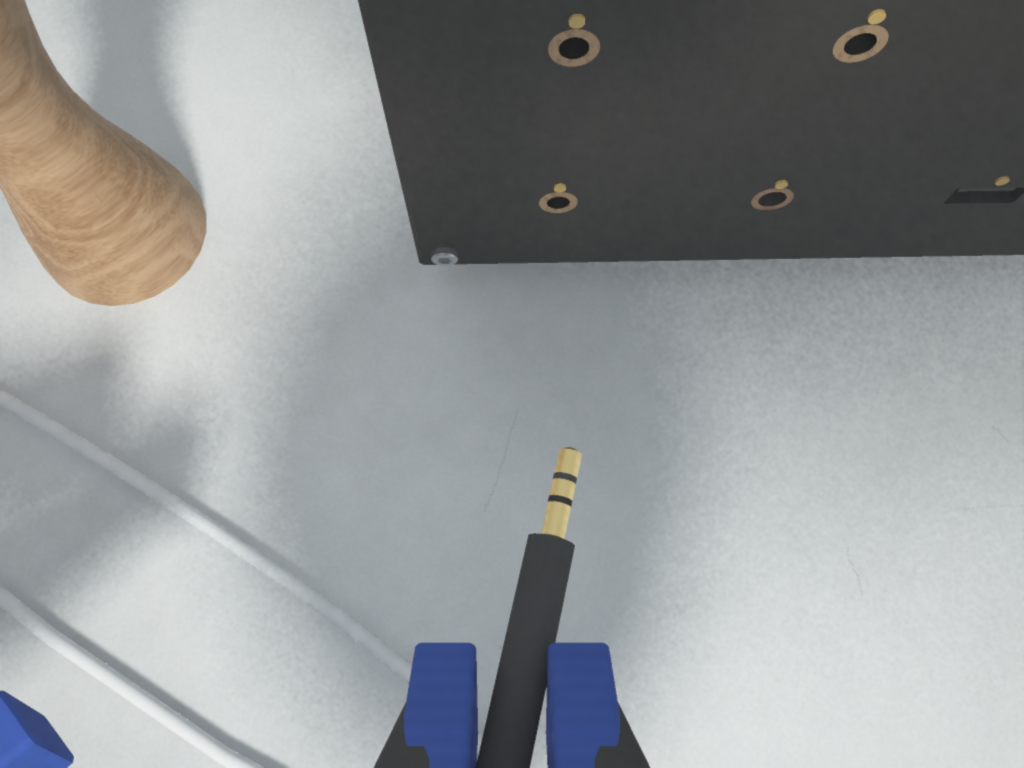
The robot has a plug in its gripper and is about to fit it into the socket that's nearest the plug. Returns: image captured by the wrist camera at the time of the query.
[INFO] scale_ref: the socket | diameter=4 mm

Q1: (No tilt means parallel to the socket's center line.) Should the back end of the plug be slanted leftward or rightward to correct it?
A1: It should be slanted rightward.

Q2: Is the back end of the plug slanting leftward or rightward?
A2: It slants leftward.

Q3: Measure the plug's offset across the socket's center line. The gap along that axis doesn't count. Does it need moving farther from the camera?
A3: Yes.

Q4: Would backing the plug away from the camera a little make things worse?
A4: No

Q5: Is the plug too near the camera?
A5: Yes

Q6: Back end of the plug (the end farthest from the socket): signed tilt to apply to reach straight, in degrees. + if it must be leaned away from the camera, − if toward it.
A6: 5°

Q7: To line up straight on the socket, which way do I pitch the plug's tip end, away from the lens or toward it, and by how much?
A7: Toward the lens, 5°
